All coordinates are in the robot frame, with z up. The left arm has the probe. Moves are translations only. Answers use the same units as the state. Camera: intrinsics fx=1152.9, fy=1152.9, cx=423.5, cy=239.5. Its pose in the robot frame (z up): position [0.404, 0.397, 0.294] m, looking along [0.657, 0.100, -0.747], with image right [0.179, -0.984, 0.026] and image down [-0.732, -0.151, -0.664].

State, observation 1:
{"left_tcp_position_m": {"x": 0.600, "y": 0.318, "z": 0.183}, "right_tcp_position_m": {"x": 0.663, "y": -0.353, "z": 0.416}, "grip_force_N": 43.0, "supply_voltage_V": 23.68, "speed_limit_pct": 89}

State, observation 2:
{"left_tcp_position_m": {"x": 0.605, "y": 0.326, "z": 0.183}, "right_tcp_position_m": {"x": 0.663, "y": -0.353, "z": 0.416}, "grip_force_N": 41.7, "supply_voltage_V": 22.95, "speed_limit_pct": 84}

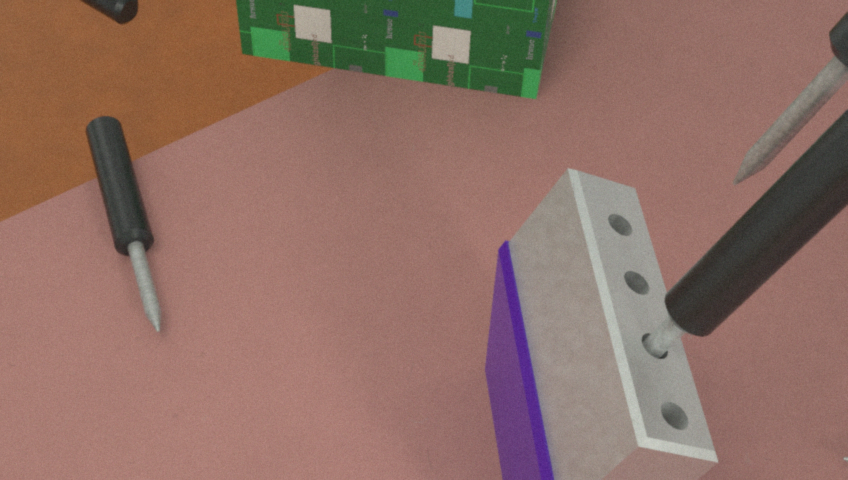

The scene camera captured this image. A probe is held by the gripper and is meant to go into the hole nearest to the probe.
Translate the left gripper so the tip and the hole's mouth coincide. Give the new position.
{"x": 0.601, "y": 0.342, "z": 0.150}
